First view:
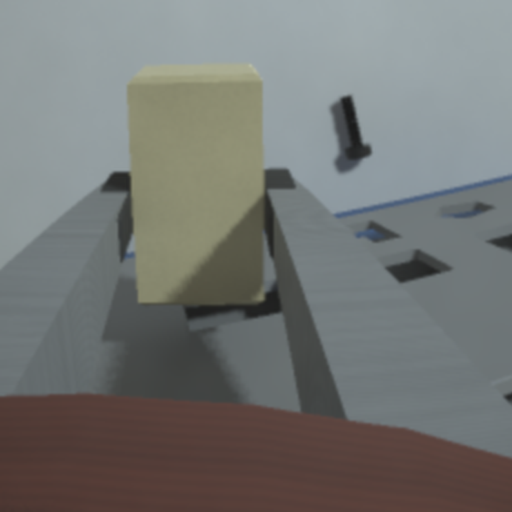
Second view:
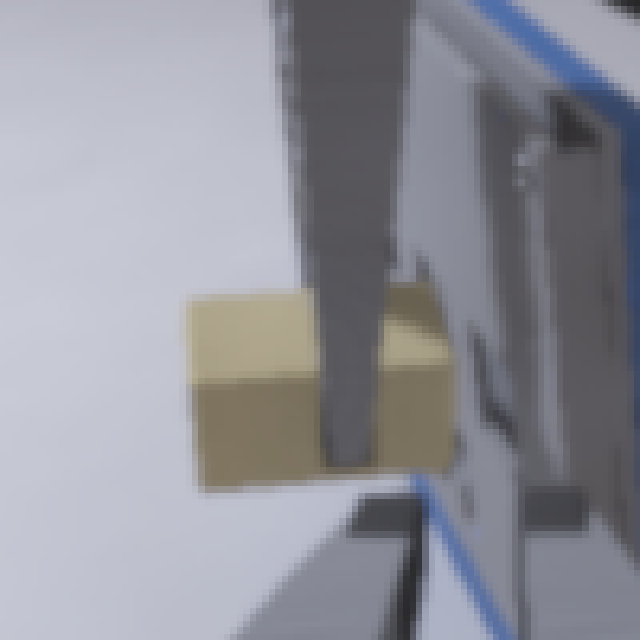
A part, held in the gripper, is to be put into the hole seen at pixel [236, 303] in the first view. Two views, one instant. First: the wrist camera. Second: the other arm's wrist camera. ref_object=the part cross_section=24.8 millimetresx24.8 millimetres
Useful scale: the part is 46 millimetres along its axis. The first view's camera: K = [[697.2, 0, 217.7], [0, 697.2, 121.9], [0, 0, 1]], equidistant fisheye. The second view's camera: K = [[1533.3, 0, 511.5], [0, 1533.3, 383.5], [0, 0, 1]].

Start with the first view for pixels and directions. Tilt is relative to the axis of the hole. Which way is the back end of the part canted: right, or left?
It's canted right.

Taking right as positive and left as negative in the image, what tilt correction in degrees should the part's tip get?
7°

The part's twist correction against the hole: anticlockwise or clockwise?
The twist correction is anticlockwise.

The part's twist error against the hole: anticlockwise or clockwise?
The twist error is clockwise.

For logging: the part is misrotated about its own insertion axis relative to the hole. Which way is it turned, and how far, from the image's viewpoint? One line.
clockwise 8 degrees

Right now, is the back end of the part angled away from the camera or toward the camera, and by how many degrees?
Toward the camera, 6 degrees

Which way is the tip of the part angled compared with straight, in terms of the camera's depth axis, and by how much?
Away from the camera, 6°

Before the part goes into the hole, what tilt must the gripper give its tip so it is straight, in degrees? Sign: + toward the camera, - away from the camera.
+6°

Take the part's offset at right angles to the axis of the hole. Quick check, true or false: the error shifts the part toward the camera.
True

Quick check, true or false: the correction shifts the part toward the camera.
False

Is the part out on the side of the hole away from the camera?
No

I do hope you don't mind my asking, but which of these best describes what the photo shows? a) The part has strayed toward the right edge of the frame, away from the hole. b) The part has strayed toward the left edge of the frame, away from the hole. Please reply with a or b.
b

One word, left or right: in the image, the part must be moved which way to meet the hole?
right

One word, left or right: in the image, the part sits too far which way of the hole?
left
